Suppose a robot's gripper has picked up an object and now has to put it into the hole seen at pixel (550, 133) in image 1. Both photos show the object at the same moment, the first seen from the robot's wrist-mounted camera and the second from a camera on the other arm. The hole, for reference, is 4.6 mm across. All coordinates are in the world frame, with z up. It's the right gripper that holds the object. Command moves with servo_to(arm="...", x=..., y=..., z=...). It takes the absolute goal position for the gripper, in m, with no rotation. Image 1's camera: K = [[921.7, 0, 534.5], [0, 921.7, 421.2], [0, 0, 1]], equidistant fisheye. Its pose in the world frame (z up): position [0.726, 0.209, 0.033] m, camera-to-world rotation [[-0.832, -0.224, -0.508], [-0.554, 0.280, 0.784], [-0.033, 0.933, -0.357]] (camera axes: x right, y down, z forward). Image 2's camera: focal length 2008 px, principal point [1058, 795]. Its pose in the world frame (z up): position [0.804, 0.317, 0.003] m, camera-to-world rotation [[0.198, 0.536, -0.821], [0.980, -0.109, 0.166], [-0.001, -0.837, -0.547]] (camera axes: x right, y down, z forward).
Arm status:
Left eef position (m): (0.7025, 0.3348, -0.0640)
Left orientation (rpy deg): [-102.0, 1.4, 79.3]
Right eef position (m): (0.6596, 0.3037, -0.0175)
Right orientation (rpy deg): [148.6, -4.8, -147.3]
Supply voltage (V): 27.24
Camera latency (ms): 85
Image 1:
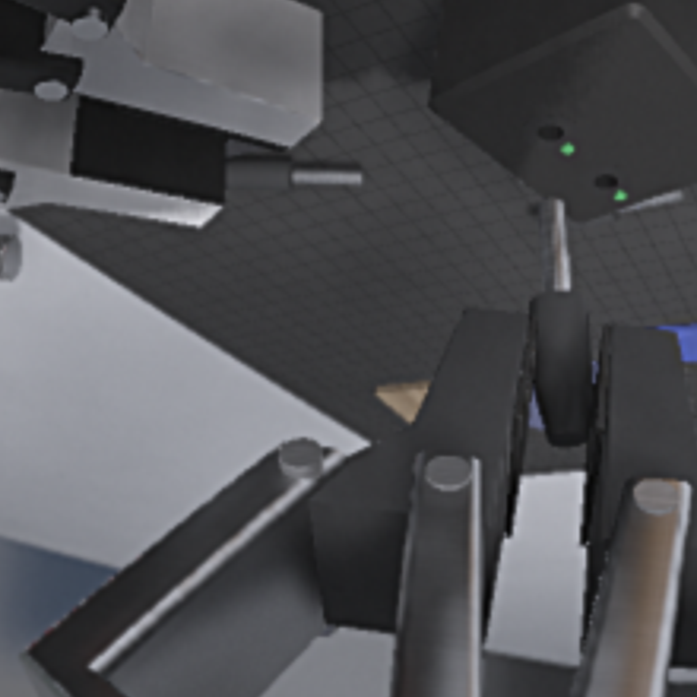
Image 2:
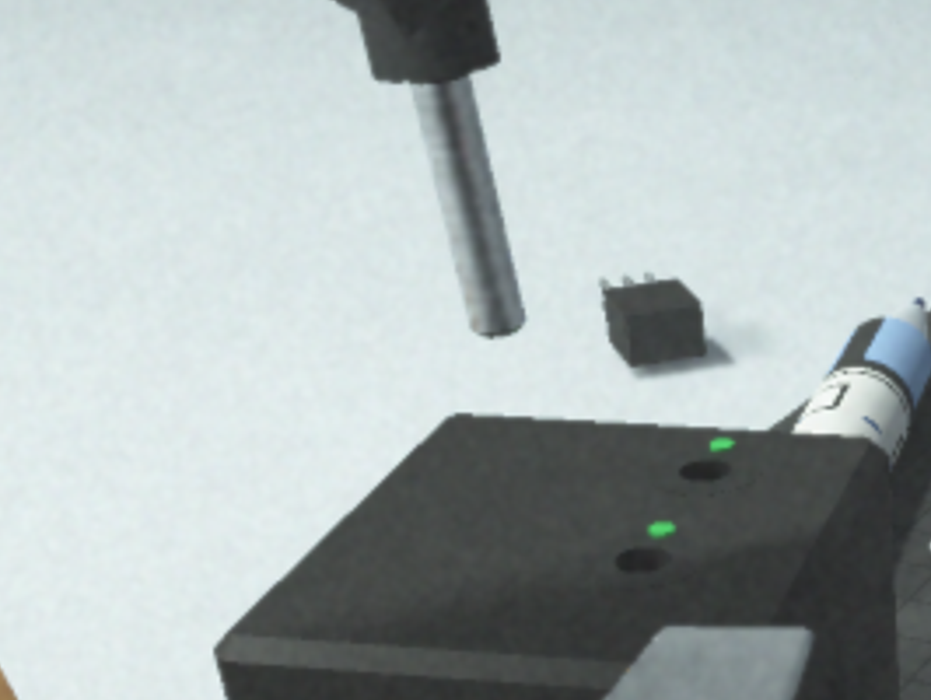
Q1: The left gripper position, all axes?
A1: (0.7025, 0.3348, -0.0640)
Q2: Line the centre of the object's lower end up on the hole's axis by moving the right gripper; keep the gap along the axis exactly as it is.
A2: servo_to(arm="right", x=0.6548, y=0.3114, z=-0.0175)
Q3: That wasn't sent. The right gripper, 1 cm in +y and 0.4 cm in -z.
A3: servo_to(arm="right", x=0.6596, y=0.3137, z=-0.0215)
